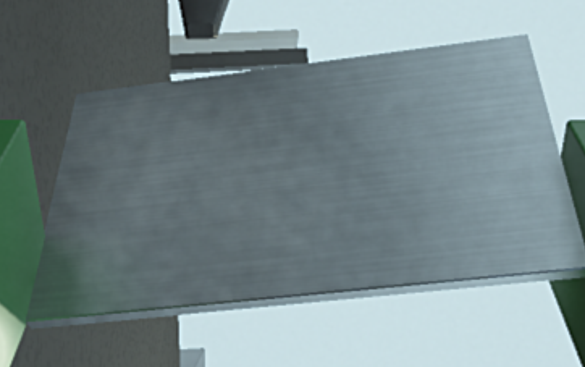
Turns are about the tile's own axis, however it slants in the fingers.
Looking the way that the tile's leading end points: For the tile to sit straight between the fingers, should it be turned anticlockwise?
no
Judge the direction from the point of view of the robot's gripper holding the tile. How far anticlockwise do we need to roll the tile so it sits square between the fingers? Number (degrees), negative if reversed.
-11
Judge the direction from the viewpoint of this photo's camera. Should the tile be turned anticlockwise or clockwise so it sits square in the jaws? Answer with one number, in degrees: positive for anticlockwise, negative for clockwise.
-11
